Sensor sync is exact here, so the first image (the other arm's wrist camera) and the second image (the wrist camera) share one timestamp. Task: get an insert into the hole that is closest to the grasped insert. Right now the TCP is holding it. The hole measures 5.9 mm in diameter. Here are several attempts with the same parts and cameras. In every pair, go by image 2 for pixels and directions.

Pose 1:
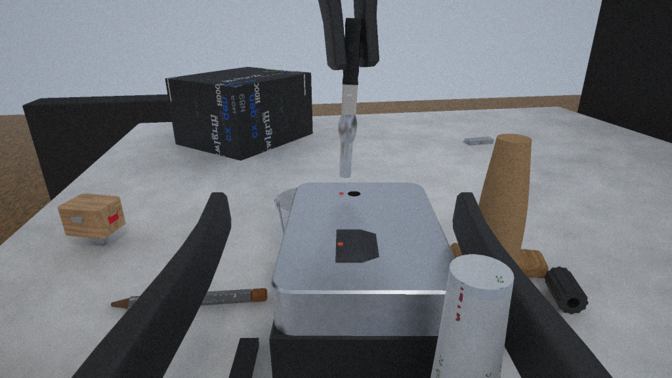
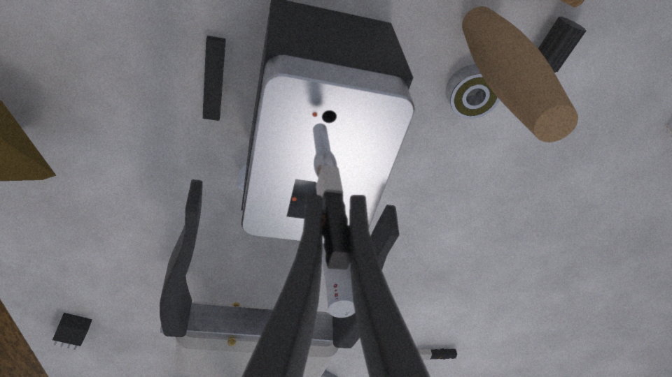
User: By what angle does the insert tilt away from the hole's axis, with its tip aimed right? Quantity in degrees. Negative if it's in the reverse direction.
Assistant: -2
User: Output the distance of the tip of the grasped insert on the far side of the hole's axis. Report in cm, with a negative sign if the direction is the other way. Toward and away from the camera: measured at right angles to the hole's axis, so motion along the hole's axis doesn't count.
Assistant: -0.06
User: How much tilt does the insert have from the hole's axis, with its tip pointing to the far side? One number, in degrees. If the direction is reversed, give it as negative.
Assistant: -1

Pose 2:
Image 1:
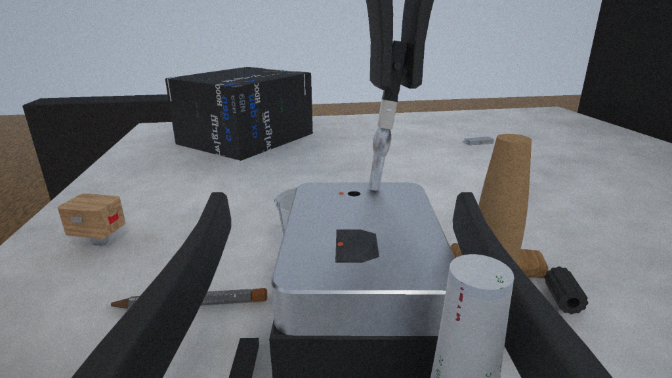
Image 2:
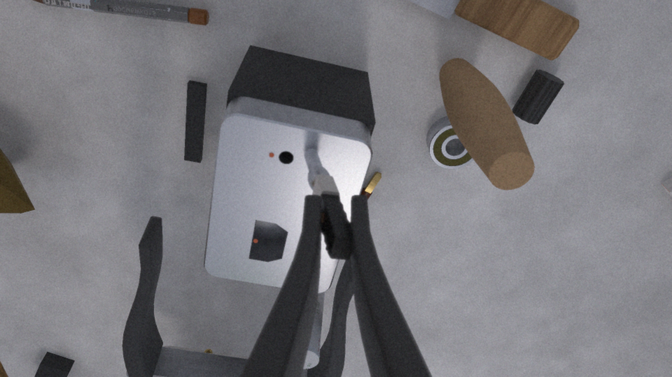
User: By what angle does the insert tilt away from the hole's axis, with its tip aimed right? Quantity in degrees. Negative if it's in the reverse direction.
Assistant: -9
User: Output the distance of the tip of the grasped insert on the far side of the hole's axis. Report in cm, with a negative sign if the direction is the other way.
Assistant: -0.32
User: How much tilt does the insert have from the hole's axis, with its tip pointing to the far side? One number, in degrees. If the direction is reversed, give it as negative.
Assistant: 7
